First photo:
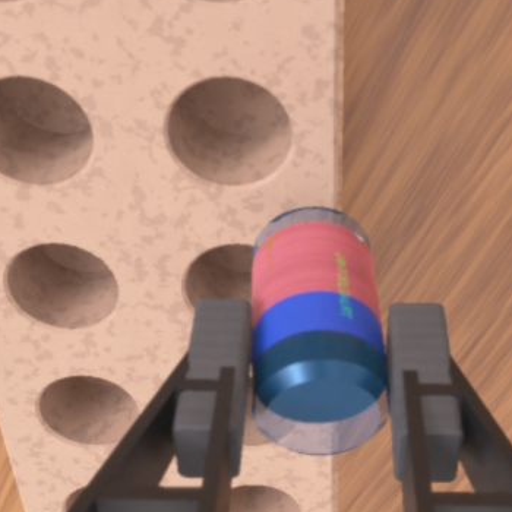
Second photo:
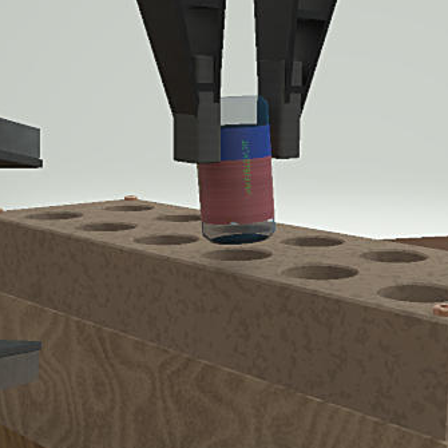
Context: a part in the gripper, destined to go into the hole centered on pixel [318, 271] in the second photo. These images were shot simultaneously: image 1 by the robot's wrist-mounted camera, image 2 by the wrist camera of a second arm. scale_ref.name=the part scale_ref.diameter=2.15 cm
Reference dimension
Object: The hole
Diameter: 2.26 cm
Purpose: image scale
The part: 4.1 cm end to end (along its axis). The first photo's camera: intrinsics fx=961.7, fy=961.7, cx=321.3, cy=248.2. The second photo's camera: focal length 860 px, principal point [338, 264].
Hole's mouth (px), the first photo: [229, 135]
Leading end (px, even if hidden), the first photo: [311, 246]
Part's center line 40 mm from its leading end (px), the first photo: [322, 412]
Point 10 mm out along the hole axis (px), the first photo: [224, 164]
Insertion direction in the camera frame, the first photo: [0.01, -0.60, 0.80]
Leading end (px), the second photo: [239, 239]
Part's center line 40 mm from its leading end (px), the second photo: [229, 101]
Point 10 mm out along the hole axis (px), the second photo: [319, 237]
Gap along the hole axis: 8.9 mm
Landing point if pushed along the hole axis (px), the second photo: [239, 268]
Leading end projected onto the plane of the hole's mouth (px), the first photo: [312, 218]

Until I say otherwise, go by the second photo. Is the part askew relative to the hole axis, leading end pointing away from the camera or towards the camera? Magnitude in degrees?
Away, 0.6 deg

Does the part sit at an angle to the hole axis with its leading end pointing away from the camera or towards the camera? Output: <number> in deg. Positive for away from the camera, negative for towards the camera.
0.6

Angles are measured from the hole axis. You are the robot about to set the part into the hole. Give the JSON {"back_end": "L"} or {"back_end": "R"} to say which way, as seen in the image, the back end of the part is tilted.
{"back_end": "L"}

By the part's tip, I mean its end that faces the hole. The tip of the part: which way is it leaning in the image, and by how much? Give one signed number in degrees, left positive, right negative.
-4.2°

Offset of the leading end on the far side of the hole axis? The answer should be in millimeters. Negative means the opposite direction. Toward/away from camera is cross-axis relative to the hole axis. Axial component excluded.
2.2

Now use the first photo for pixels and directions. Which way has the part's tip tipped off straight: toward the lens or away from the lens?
Toward the lens, by 2.1°.
